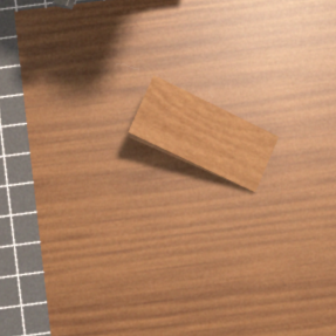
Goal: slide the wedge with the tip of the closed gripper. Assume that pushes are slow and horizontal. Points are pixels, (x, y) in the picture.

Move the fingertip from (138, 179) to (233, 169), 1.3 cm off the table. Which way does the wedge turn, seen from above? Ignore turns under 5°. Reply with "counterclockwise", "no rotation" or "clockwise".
counterclockwise
